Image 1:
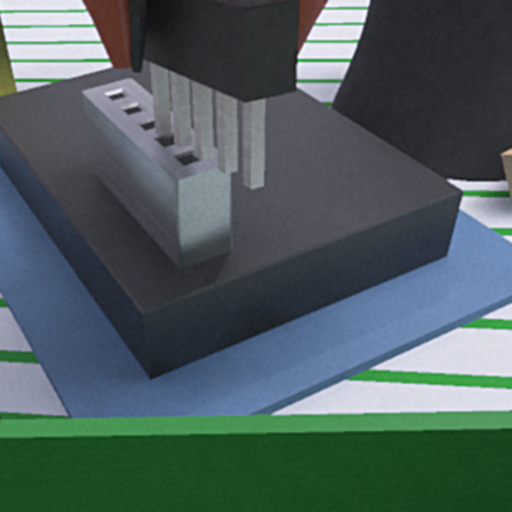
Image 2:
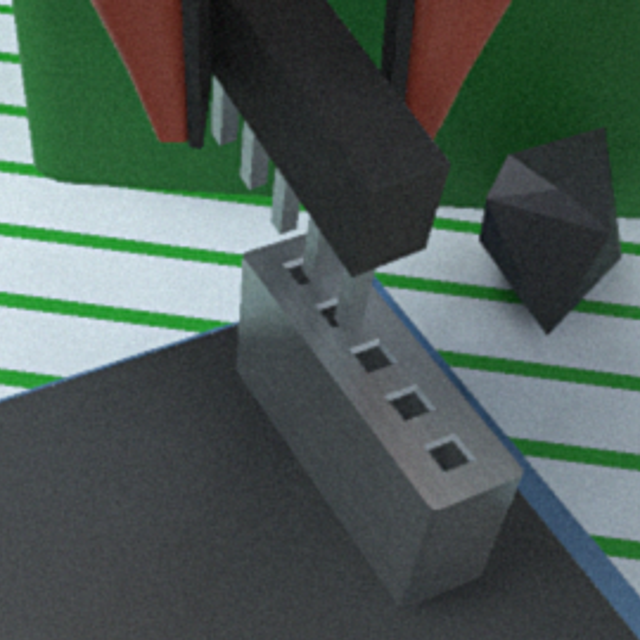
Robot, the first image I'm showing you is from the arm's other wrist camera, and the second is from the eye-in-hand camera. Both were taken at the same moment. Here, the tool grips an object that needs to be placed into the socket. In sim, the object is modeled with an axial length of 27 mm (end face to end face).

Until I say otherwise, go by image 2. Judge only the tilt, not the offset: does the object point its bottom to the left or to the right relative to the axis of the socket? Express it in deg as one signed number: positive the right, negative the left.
-1
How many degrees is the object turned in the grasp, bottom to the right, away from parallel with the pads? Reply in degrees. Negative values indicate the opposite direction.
-4
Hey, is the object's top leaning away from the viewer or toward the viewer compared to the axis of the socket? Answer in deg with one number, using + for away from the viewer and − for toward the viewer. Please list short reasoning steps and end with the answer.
If it were straight, the object would be seen about 52° from end-on
It's seen about 42° from end-on
Its top leans 52 - 42 = 10° toward the viewer, so its bottom points away from the viewer
Answer: -10
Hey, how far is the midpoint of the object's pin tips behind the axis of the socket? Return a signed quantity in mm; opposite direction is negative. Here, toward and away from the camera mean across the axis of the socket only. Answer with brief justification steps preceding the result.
Image 2: bottom at (283, 225), socket at (373, 356)
Image 1: bottom at (204, 156), socket at (150, 123)
Let g be the gap along the axis, d the offset away from image 2's camera, and s the offset to the right in image 2
s ≈ -12.8 mm
In image 2 it looks 13.4 mm out along the axis: 0.72 g + 0.7 d + 0.05 s = 13.4
In image 1 it looks -6.3 mm out along the axis: 0.89 g - 0.44 d + 0.09 s = -6.3
Solving: g = 2.7 mm, d = 17.2 mm
Answer: 17.2
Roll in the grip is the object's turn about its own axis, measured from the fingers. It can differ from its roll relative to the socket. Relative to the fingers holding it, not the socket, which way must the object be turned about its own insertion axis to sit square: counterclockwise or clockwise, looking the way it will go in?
Clockwise
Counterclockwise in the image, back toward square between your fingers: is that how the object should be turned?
No
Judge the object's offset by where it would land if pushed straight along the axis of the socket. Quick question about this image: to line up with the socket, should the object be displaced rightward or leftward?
It should be displaced rightward.
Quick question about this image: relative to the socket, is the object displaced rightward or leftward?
It's displaced leftward.
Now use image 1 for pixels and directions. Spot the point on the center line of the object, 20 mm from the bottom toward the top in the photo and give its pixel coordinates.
(199, 36)
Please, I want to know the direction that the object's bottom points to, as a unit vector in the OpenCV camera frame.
[0.06, 0.82, 0.57]
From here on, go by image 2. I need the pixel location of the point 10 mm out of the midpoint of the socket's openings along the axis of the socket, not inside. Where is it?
(387, 289)
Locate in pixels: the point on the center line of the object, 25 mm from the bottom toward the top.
(303, 52)
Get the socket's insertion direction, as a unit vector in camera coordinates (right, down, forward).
[-0.06, 0.55, 0.83]
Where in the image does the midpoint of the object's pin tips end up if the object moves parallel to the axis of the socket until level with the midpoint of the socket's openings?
(282, 242)
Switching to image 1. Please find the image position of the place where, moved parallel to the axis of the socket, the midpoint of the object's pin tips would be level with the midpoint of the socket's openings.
(204, 170)
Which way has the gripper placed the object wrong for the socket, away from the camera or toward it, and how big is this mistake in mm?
Toward the camera, 19.3 mm.
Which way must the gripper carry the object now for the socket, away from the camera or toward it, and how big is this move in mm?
Away from the camera, 19.3 mm.
